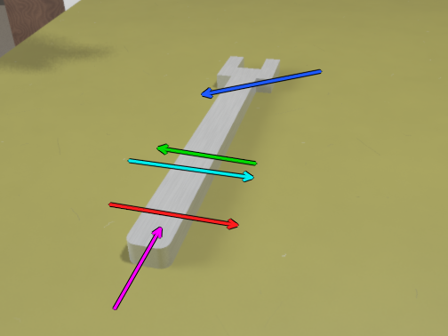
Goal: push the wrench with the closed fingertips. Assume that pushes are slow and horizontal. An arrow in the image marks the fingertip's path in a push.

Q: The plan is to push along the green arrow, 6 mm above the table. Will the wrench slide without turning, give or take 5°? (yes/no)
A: no
